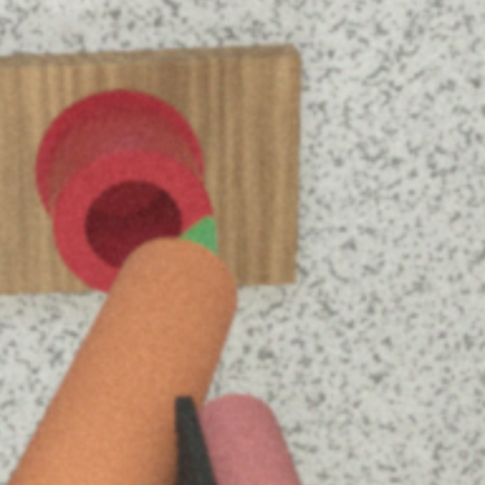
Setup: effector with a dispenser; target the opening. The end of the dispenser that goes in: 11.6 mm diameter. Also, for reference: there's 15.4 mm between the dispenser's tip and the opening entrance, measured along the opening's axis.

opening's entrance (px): (133, 225)
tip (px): (208, 223)
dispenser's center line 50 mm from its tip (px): (134, 390)
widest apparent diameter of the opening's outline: 98 px
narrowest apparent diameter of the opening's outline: 89 px
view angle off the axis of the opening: 25°
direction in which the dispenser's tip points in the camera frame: [0.33, -0.29, 0.90]
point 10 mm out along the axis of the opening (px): (140, 251)
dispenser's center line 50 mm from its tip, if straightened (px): (274, 393)
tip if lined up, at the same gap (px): (144, 266)
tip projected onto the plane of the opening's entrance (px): (193, 184)

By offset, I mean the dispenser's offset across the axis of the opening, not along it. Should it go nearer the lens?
No

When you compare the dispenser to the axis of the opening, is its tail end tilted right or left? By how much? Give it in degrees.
left, 19°

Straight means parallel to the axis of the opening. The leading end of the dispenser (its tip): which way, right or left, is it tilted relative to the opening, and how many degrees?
Right, 19°
